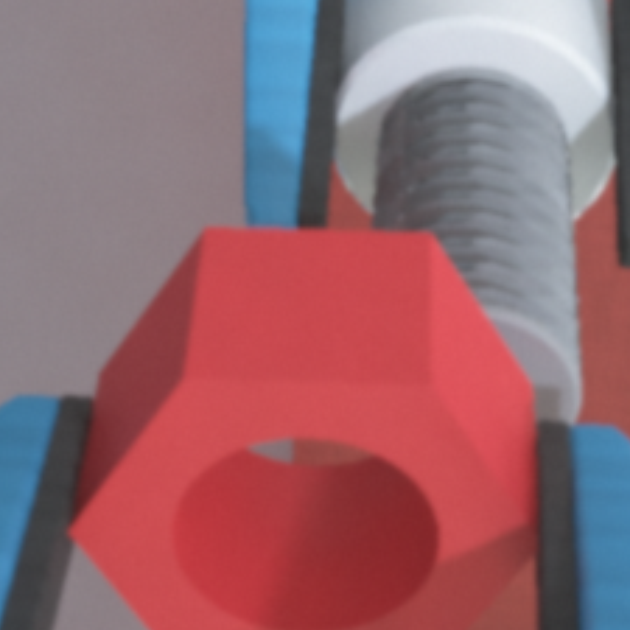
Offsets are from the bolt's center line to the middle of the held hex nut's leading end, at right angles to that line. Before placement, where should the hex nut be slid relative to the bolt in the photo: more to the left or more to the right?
It should be slid more to the right.
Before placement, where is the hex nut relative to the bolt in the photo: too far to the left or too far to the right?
It's too far to the left.
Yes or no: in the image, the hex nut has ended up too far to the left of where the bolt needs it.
Yes
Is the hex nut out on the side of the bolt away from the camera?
No
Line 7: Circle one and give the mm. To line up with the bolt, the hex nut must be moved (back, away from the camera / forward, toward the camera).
Back, away from the camera, 2.4 mm
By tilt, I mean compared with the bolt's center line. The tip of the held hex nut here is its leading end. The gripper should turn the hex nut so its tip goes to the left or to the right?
So the tip goes to the right.
